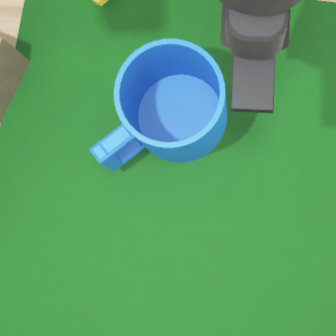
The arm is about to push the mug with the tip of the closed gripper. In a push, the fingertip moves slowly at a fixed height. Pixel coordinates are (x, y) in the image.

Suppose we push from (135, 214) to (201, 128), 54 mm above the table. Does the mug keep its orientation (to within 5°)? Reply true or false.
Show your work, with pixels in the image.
In the image, it goes mostly up.
The center of mass is at (169, 112). Projected to the push's height, it's at (166, 108).
The push's line passes right of the center of mass.
Pushing up, right of the center of mass, turns it counterclockwise.
Answer: false
